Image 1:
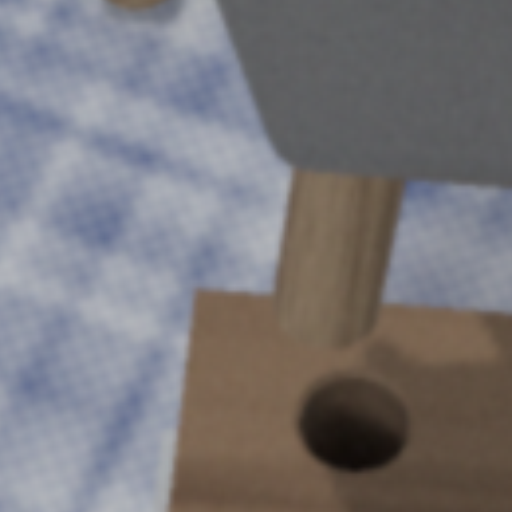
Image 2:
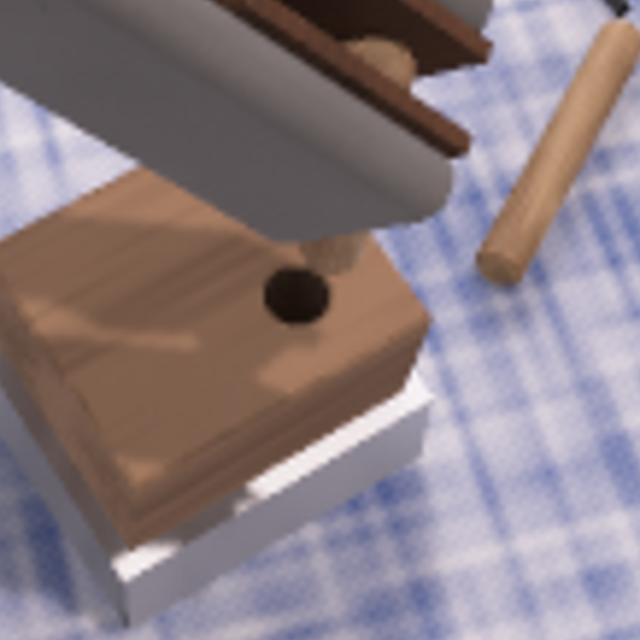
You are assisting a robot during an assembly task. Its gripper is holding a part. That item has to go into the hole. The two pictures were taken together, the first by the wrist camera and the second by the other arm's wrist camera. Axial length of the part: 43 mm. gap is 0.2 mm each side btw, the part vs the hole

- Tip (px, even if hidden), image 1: (324, 313)
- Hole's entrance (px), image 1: (355, 420)
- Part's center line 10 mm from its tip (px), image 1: (343, 208)
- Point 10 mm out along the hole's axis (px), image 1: (362, 331)
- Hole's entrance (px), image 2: (297, 294)
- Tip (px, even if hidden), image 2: (331, 247)
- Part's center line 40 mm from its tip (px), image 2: (372, 79)
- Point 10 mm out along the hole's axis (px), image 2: (306, 253)
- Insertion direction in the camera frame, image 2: [-0.06, 0.40, 0.92]
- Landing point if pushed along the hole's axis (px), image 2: (320, 289)
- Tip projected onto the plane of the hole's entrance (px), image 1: (318, 407)
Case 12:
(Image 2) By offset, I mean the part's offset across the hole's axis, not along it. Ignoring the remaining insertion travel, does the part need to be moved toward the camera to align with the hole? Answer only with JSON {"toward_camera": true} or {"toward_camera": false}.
{"toward_camera": true}
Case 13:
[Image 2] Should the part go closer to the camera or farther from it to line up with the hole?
Closer
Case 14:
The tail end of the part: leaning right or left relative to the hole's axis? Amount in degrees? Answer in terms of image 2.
0°
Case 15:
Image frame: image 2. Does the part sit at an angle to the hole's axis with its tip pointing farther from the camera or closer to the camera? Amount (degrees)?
Farther, 5°
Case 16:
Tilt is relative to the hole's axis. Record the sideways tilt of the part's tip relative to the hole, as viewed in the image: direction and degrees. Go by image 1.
Left, 4°
